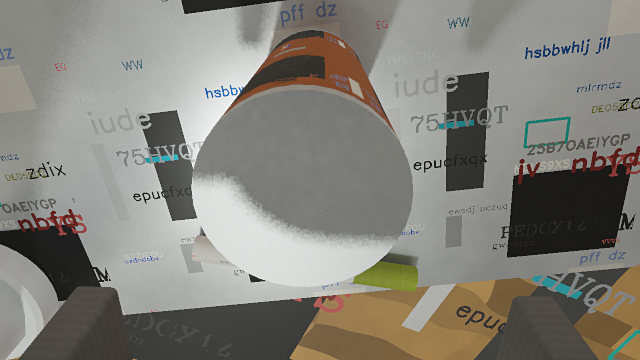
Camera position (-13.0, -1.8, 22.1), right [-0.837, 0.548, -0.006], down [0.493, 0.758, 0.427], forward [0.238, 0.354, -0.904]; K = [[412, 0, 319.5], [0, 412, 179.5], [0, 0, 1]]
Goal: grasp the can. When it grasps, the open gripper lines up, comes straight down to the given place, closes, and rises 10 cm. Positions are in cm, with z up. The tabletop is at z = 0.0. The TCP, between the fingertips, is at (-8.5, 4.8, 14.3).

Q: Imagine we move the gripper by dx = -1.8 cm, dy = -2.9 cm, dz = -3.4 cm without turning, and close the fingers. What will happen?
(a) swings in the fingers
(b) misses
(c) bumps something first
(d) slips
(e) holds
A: e
